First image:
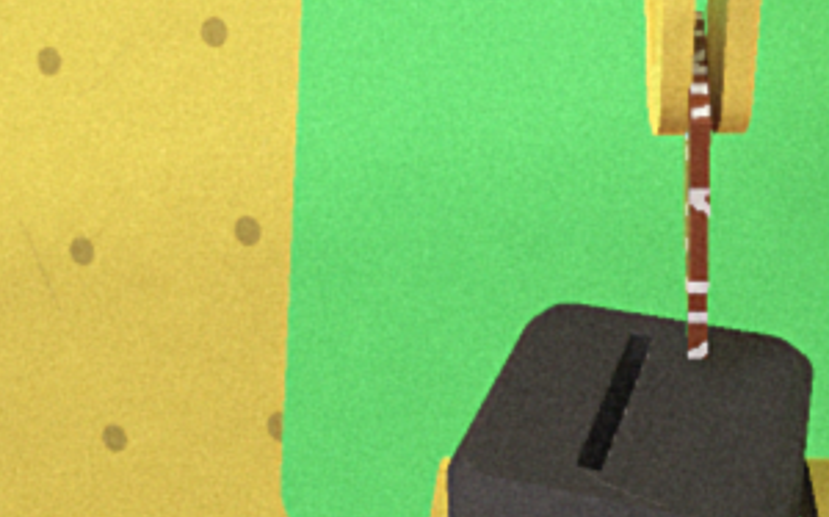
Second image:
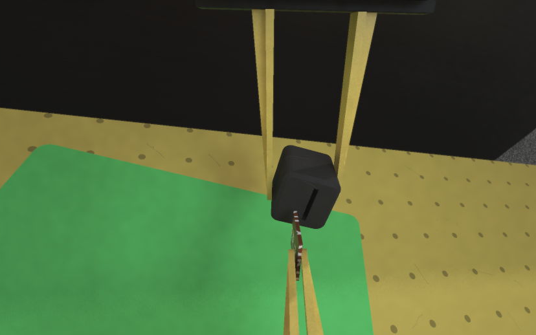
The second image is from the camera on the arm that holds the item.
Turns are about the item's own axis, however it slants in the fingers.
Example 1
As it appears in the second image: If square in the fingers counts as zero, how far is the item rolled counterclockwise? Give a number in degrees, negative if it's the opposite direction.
-6
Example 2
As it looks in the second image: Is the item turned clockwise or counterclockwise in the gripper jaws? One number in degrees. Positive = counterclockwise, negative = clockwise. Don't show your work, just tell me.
-6
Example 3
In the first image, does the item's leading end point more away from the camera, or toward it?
Away
